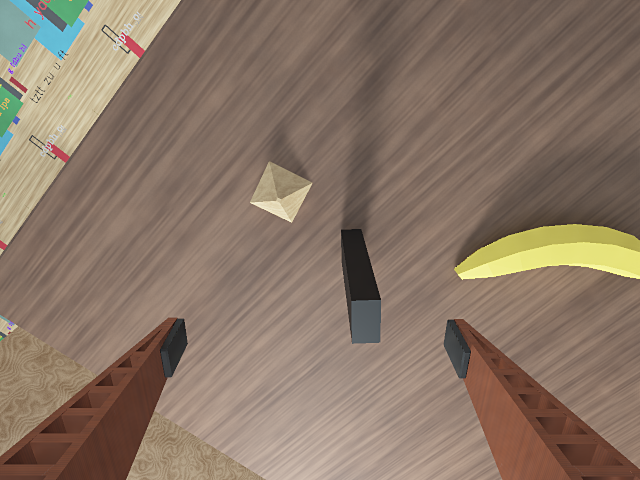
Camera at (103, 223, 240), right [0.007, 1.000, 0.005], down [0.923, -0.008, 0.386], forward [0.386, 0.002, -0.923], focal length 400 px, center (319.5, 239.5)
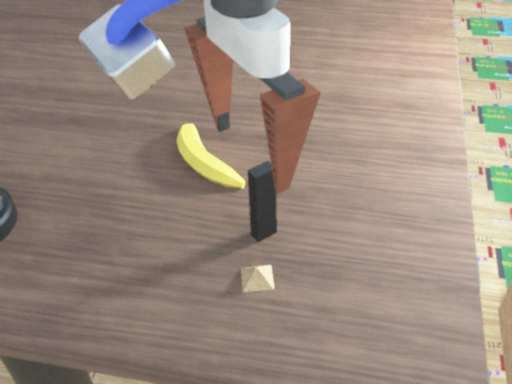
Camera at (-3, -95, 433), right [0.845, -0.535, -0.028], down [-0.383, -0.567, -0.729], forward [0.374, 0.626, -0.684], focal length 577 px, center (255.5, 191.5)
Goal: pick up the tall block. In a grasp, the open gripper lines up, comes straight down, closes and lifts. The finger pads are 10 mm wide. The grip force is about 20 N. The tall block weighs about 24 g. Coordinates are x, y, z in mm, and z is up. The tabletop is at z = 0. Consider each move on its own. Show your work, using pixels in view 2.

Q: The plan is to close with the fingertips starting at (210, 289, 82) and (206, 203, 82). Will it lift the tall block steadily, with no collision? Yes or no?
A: Open fingertips: (239, 146) and (287, 199)
Their height above the table: 82 mm
Way in: clear.
The fingers overlap it by 5 mm from their tips.
Width at the pads: 13 mm
Once gripped, the pads press on it head-on.
Weight: about 24 g
Center of mass: (262, 203), 1 mm horizontally from the middle of where it's gripped
The pads can hold that.
Answer: Yes

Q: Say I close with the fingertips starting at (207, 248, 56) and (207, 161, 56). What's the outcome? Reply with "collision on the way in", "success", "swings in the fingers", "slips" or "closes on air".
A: Open fingertips: (260, 192) and (315, 249)
Their height above the table: 56 mm
Way in: a finger hits the tall block at (262, 164).
Answer: collision on the way in
